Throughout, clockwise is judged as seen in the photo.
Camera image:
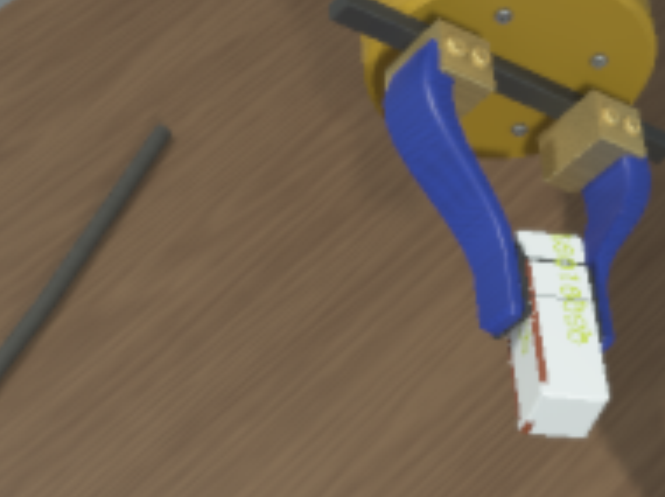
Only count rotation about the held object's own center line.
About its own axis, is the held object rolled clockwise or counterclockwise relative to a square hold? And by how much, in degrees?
Counterclockwise, 21.1°
